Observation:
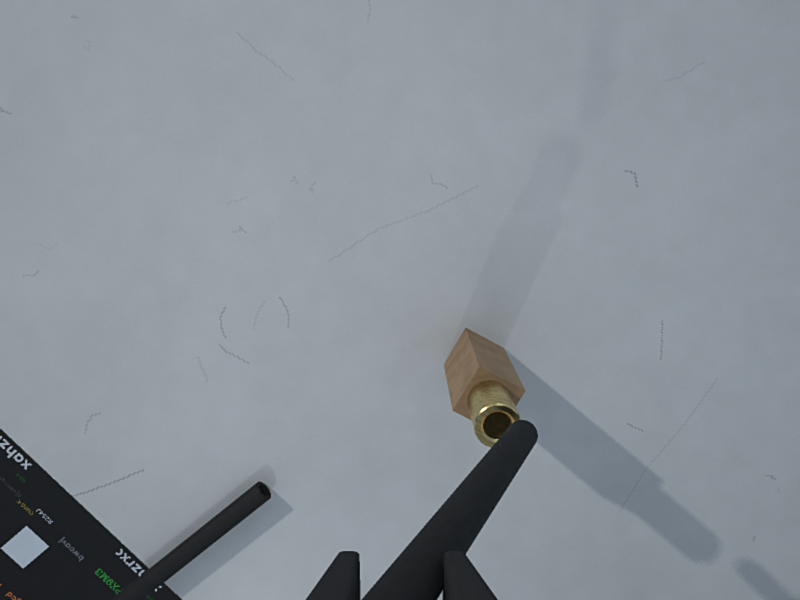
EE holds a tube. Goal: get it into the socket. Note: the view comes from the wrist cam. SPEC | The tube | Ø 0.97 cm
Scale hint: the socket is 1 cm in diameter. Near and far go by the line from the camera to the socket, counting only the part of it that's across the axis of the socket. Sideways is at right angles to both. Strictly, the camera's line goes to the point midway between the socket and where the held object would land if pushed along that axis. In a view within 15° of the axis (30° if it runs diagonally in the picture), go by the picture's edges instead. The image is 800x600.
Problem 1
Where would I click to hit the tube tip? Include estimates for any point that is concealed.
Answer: (522,434)
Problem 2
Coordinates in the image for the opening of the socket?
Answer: (497,426)
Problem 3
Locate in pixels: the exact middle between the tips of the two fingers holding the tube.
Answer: (401,576)
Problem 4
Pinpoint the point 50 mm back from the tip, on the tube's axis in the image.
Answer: (487,482)
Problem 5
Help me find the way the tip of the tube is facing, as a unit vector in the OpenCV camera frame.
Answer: [0.35, -0.05, 0.94]
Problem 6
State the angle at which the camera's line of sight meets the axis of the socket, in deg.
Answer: 25°
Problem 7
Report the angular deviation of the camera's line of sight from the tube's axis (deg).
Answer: 17°
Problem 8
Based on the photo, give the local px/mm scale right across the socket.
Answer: 3.0
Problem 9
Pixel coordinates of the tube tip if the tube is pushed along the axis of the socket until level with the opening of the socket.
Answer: (517,421)
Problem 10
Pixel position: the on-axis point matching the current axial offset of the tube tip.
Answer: (502,440)
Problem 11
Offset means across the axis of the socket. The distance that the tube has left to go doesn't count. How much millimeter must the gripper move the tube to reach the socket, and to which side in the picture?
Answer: 7 mm to the left
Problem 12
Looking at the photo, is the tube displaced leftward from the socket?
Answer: No
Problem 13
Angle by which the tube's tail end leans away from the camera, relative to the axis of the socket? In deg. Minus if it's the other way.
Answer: -16
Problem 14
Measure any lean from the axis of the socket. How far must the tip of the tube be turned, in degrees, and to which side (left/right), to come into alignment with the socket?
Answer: 15 degrees, left
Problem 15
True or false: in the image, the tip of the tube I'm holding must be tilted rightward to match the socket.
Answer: False
